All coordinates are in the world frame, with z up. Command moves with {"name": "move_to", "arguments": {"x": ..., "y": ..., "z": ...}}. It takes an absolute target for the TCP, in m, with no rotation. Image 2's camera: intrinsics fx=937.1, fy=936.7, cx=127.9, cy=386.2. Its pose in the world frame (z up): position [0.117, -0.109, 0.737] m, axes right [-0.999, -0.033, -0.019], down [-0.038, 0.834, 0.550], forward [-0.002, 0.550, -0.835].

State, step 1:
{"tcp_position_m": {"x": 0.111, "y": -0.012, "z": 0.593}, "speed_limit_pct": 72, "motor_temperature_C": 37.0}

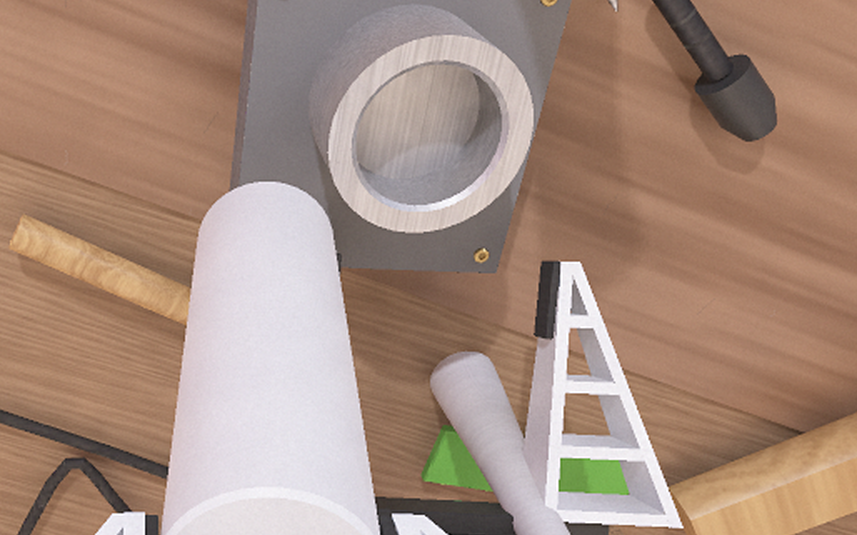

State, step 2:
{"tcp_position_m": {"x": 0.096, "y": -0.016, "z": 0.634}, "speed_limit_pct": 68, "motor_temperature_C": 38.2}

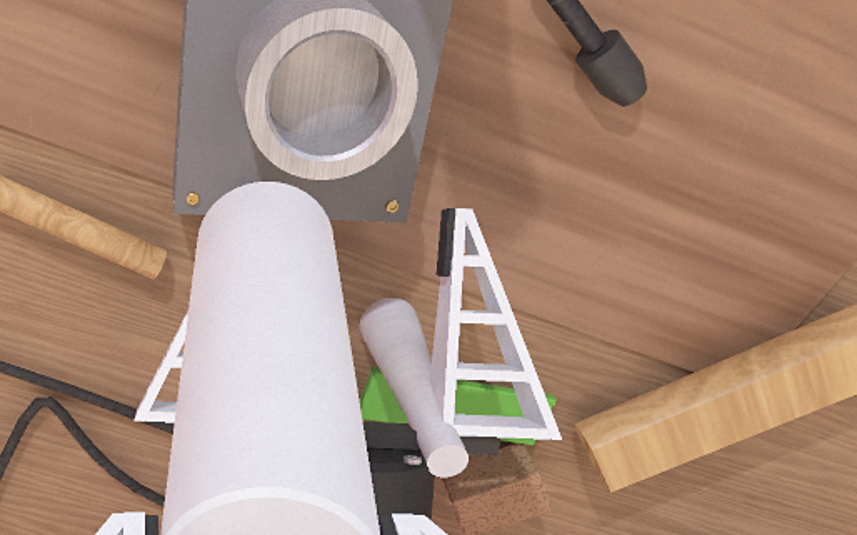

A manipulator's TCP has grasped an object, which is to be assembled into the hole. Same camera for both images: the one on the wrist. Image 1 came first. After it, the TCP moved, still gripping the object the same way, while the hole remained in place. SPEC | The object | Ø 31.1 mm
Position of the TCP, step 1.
{"x": 0.111, "y": -0.012, "z": 0.593}

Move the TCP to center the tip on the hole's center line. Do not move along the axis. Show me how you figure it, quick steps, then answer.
Now at {"x": 0.096, "y": -0.016, "z": 0.634}
Move by {"x": -0.019, "y": -0.022, "z": 0.000}
x: 0.096 - 0.019 = 0.077
y: -0.016 - 0.022 = -0.038
z: 0.634 + 0.000 = 0.634
So: {"name": "move_to", "arguments": {"x": 0.077, "y": -0.038, "z": 0.634}}
